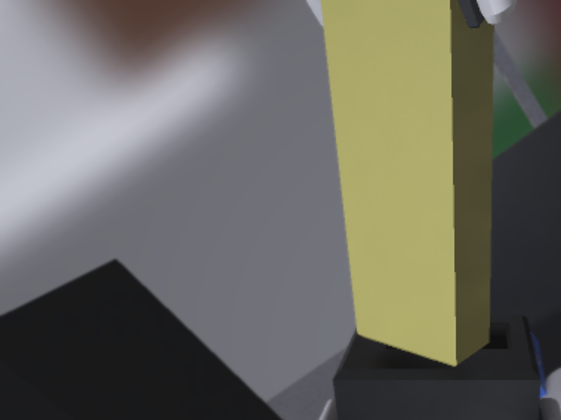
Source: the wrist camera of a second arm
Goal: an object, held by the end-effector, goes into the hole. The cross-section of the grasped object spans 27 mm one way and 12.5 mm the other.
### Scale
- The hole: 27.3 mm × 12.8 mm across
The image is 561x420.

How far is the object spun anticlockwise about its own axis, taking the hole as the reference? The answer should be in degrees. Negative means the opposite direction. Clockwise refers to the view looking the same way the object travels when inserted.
-33.3
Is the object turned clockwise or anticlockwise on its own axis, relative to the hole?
Clockwise
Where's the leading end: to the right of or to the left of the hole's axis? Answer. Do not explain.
Left
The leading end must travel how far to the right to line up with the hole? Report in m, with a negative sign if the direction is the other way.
0.0065
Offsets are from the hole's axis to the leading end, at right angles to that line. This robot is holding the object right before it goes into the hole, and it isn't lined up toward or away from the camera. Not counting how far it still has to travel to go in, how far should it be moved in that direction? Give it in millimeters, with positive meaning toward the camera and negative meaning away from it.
-10.8 mm
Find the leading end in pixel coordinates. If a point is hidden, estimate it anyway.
(422, 342)
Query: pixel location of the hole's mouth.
(450, 335)
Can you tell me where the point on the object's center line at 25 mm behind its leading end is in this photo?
(417, 230)
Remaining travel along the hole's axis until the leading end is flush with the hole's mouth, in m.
0.0035 m
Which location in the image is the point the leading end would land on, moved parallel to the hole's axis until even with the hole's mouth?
(423, 356)
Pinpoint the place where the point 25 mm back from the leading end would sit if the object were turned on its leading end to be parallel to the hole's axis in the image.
(417, 230)
